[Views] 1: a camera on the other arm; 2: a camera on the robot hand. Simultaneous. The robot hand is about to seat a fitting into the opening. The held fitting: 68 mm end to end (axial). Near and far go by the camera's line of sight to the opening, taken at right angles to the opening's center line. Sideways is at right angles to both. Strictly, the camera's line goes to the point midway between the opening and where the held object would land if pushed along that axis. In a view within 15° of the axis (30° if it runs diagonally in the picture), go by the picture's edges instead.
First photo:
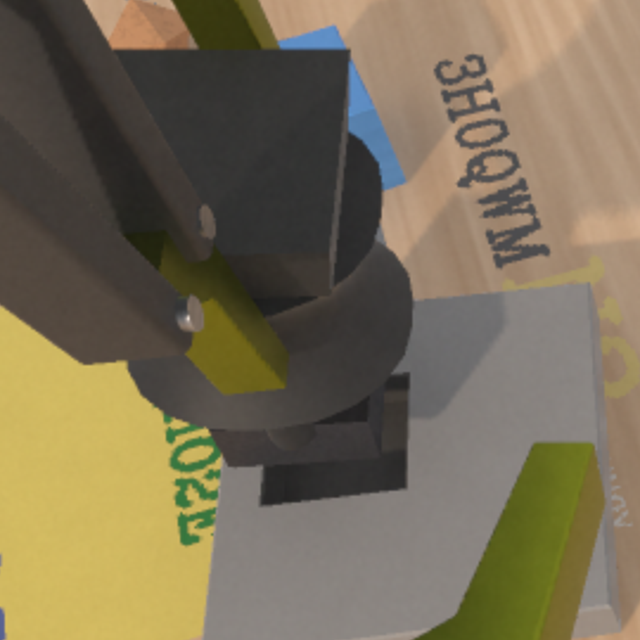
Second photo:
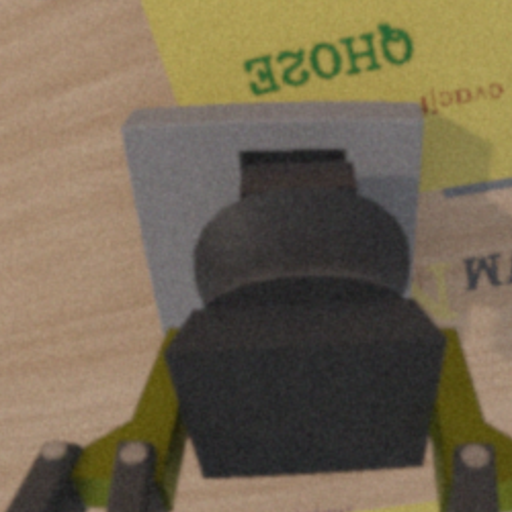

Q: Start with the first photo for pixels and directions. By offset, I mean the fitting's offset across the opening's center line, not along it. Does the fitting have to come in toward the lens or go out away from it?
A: in
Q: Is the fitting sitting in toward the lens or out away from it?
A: out
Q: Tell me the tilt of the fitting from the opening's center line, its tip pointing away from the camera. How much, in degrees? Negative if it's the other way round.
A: -1
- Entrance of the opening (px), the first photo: (337, 437)
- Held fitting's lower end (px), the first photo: (313, 409)
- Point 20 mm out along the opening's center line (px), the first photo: (300, 384)
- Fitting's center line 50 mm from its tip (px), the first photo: (236, 230)
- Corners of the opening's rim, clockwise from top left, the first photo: (272, 388), (407, 374), (404, 487), (261, 504)
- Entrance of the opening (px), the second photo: (294, 196)
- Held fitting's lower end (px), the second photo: (299, 205)
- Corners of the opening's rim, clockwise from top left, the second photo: (240, 152), (345, 150), (345, 238), (248, 239)
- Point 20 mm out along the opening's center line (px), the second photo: (289, 235)
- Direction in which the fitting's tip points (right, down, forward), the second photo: [-0.08, -0.72, 0.69]
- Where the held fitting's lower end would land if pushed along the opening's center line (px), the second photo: (301, 190)
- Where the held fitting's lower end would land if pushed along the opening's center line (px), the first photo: (327, 430)
